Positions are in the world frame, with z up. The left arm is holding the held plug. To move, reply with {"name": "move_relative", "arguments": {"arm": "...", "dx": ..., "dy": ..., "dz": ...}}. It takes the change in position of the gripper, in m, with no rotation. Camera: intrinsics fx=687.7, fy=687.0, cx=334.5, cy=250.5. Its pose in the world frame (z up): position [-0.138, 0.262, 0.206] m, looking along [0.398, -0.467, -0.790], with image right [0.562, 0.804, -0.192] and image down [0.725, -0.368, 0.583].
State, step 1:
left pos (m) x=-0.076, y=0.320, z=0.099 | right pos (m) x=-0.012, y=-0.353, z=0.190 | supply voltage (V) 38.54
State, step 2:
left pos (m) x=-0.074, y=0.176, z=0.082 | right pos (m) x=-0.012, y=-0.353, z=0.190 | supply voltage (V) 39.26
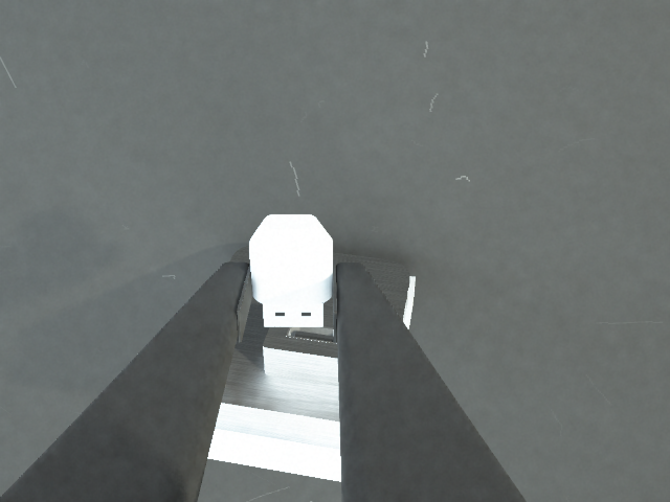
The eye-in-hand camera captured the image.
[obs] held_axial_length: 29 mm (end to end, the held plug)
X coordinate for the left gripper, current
-0.074
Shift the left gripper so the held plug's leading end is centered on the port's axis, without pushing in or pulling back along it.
{"name": "move_relative", "arguments": {"arm": "left", "dx": 0.000, "dy": 0.000, "dz": -0.025}}
